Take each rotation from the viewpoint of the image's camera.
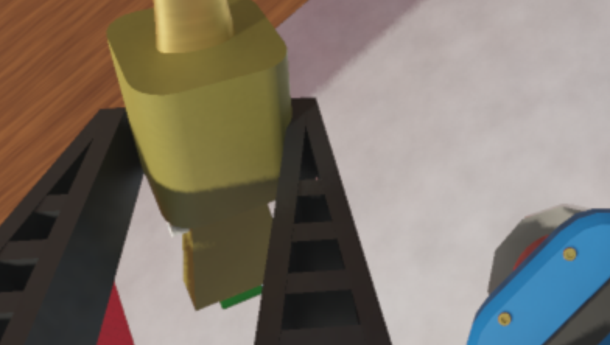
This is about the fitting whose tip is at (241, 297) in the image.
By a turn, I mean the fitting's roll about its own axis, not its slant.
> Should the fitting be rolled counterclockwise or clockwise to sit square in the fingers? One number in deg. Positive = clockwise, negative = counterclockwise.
+28
